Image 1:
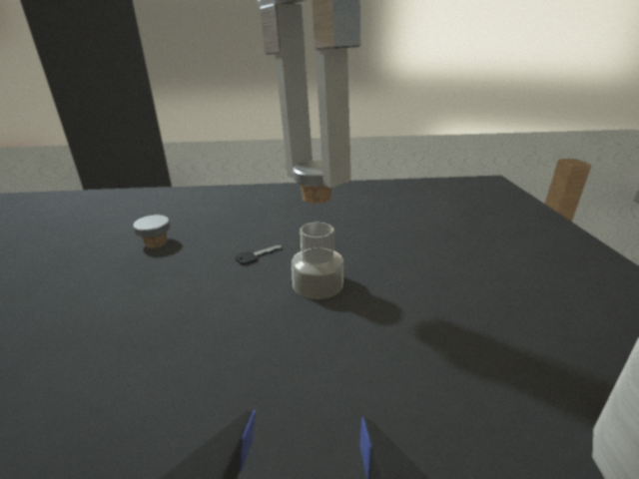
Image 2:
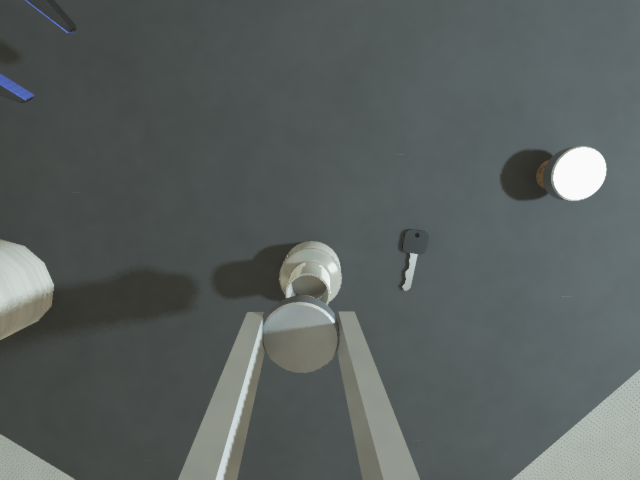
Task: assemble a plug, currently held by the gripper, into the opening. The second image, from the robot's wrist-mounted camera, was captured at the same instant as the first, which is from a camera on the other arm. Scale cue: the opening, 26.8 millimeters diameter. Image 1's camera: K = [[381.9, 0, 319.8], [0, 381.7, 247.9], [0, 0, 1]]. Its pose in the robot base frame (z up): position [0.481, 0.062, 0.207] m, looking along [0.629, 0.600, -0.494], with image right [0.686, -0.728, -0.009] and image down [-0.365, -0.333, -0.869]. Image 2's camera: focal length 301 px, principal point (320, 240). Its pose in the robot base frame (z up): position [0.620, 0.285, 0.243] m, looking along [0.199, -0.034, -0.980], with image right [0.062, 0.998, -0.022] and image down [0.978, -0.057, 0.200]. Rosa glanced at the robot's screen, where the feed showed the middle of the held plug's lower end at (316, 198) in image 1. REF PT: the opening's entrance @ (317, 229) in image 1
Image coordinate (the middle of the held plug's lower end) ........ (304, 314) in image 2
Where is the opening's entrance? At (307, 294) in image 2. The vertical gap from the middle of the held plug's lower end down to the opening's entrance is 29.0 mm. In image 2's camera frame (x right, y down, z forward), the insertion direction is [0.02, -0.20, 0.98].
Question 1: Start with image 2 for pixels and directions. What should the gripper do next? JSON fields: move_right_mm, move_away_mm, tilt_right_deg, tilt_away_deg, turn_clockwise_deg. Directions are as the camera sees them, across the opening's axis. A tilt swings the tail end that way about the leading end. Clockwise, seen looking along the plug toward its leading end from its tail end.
{"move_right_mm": 0.0, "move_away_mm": 0.0, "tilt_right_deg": 0, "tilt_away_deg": 0, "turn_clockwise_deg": 0}
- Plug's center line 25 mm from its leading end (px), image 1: (316, 168)
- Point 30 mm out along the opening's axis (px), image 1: (316, 197)
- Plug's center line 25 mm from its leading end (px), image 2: (300, 337)
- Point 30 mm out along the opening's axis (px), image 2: (304, 315)
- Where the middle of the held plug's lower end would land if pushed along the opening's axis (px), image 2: (307, 294)
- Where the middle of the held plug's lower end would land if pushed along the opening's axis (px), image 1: (317, 229)
